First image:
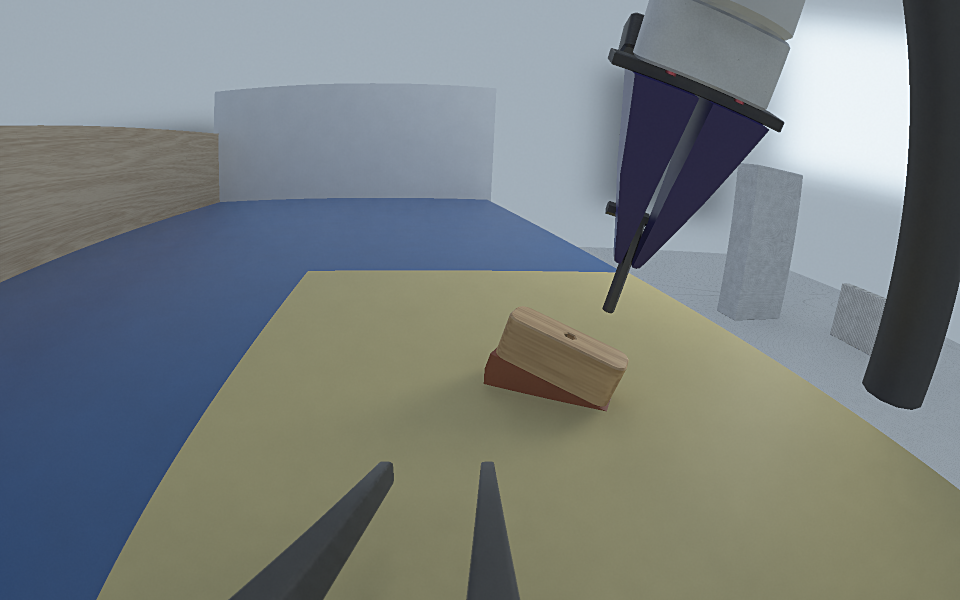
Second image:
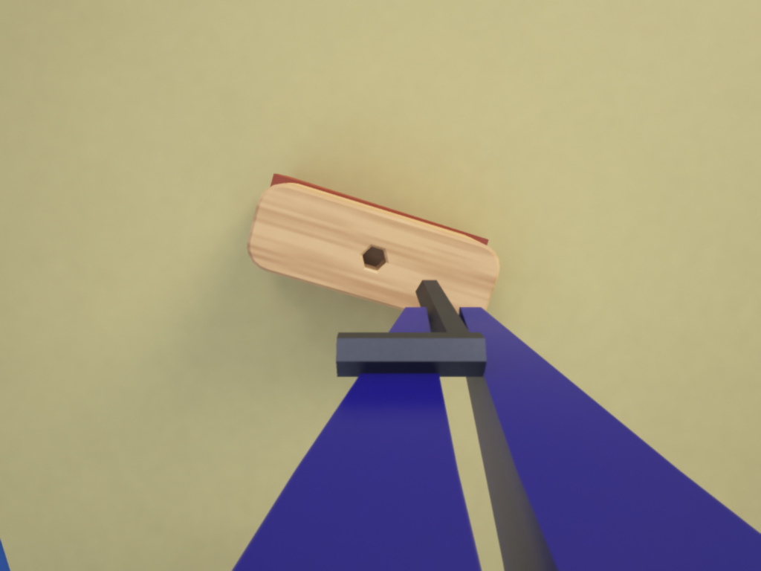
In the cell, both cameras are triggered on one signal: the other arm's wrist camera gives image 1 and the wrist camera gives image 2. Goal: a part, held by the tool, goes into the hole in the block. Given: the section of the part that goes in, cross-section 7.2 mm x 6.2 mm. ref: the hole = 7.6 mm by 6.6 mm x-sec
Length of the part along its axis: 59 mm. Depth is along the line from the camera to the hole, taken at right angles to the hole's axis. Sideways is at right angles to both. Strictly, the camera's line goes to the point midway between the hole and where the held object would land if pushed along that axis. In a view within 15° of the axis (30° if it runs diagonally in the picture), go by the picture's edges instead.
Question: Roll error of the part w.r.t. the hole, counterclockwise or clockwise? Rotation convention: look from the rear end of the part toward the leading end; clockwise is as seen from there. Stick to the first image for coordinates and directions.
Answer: Counterclockwise
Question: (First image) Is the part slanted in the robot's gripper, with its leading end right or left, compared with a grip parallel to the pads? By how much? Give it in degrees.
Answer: 0°
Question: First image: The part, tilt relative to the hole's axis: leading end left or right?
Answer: Right
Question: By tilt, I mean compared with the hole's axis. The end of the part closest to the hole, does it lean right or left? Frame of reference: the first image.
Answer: It leans right.
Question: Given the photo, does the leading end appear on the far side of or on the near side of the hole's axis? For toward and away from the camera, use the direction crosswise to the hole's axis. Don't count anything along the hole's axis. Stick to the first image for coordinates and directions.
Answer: Near side
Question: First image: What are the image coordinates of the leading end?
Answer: (607, 311)
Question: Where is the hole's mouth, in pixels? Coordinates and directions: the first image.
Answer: (570, 335)
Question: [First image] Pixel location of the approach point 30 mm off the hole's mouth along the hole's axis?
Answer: (590, 290)
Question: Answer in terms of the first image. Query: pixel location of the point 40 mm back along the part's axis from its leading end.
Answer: (631, 244)
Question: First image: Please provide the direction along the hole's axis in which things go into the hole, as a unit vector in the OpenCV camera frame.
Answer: [-0.30, 0.87, 0.39]
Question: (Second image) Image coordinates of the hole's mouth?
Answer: (374, 259)
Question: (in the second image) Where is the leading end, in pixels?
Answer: (429, 291)
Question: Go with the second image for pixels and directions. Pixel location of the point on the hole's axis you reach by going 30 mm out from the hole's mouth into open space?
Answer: (380, 276)
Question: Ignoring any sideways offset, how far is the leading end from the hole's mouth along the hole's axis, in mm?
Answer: 24 mm
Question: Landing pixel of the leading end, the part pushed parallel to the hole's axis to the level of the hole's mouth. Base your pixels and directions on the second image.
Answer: (417, 275)
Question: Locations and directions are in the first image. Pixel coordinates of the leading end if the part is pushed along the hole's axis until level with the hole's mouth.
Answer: (591, 346)
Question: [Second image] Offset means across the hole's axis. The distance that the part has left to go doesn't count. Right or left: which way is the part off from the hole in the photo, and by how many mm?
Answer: Right, 13 mm
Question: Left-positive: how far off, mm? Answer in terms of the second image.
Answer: -13 mm
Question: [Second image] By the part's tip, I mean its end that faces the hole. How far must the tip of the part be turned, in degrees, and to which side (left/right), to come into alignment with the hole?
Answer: 3 degrees, left
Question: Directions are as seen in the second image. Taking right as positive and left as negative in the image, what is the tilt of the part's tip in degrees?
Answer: 3°
